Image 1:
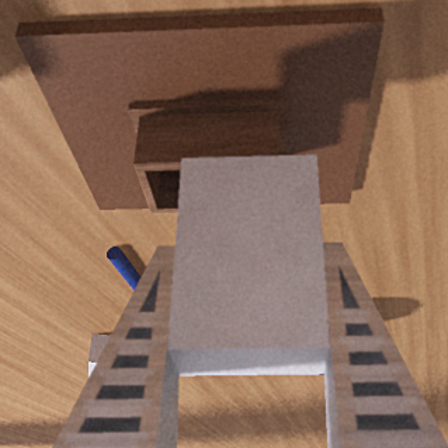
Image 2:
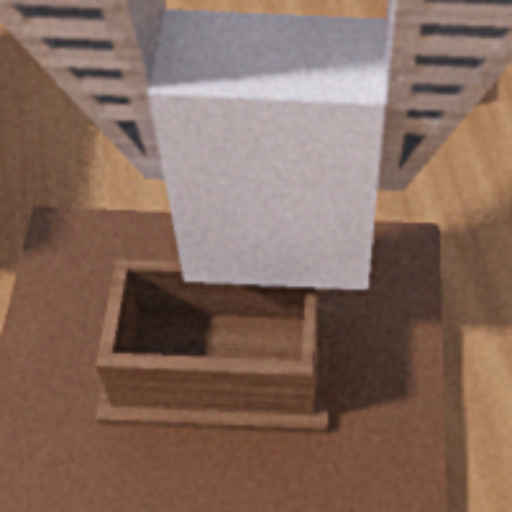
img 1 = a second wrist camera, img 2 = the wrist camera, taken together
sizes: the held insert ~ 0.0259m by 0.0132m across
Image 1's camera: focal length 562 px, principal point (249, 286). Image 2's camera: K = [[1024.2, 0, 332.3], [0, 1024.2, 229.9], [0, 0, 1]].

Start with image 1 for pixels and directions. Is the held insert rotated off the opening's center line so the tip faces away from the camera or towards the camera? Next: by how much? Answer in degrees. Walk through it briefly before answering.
If it were straight, the held insert would be seen about 52° from end-on
It's seen about 52° from end-on
Its tail end leans 52 - 52 = 0°
So: 0°
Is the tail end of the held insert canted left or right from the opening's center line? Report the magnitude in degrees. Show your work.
Tip at (250, 178)
30 mm back along its center line: (250, 313)
If it were straight, that would be at (250, 313)
The difference has a component of 0.2 px left
At about 5.63 px/mm, that's 0.2 / 5.63 = 0.0 mm
Its tail end leans asin(0.0 / 30) = 0° that way
So: 0°
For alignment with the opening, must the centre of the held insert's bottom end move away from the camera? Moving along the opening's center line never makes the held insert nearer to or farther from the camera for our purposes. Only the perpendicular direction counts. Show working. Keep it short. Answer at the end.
Image 1: tip at (250, 178), opening at (210, 189)
Image 2: tip at (279, 246), opening at (211, 314)
Let g be the gap along the axis, d the offset away from image 1's camera, and s the offset to the right in image 1
s ≈ 8.3 mm
In image 1 it looks -2.6 mm out along the axis: 0.8 g + 0.6 d - 0.02 s = -2.6
In image 2 it looks 8.1 mm out along the axis: 0.5 g - 0.82 d - 0.28 s = 8.1
Solving: g = 4.5 mm, d = -10.0 mm
So: Yes
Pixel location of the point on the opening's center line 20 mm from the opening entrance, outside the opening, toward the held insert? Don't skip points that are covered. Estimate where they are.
(207, 268)
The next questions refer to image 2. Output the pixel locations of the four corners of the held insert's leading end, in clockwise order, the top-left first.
(195, 205), (369, 213), (367, 289), (184, 281)
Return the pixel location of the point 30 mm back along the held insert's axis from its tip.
(273, 109)
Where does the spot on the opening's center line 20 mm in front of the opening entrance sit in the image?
(199, 235)
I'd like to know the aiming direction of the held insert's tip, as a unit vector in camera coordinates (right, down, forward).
[-0.02, 0.57, 0.82]
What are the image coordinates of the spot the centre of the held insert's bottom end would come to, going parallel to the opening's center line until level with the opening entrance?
(280, 263)
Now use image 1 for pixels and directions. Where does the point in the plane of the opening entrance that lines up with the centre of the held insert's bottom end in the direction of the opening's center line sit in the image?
(250, 160)
